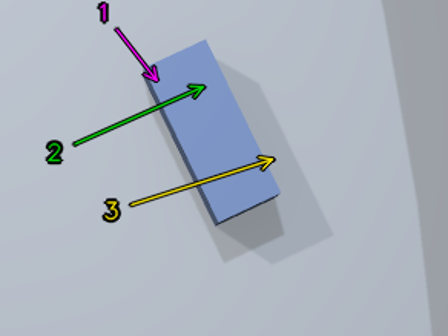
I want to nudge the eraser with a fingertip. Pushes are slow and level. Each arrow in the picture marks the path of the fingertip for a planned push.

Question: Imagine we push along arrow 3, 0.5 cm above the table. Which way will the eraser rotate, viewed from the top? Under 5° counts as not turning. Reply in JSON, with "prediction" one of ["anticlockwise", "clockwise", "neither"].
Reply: {"prediction": "anticlockwise"}
